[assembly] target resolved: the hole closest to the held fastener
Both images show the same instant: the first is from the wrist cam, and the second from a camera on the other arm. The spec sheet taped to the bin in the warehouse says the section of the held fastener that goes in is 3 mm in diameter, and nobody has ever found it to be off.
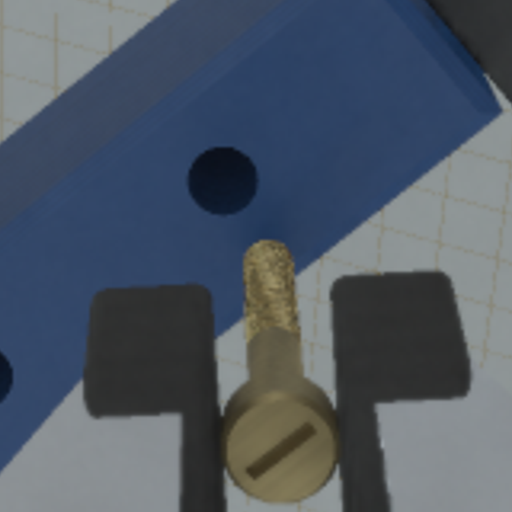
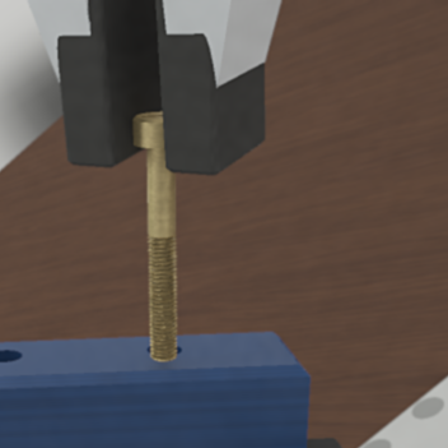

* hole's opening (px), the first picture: (222, 181)
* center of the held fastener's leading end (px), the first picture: (268, 262)
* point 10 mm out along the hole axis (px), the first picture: (222, 228)
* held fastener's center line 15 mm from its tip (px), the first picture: (274, 357)
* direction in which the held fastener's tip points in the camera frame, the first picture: [0.02, -0.20, 0.98]
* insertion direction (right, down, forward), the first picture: [0.02, -0.15, 0.99]
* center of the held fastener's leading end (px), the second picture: (163, 357)
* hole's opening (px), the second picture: (164, 349)
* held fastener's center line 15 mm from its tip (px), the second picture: (162, 227)
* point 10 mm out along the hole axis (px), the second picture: (165, 267)
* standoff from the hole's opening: 1.1 mm
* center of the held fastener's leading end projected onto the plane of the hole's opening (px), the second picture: (163, 366)
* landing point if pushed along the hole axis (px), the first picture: (267, 257)

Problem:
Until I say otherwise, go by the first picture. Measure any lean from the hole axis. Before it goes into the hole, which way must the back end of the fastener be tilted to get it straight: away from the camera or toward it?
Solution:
The back end must be tilted 2.4° toward the camera.

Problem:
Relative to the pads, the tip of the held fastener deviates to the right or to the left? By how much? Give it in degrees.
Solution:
left, 0.1 degrees

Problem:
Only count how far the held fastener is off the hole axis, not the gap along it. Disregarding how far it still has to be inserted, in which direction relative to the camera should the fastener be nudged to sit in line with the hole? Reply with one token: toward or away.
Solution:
toward

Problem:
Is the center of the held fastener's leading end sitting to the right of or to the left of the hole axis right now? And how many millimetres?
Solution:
right, 2.5 mm

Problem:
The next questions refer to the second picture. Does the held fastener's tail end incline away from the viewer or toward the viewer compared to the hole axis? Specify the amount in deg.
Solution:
toward, 2.2 degrees

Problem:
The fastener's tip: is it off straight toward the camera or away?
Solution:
Away, by 2.2°.
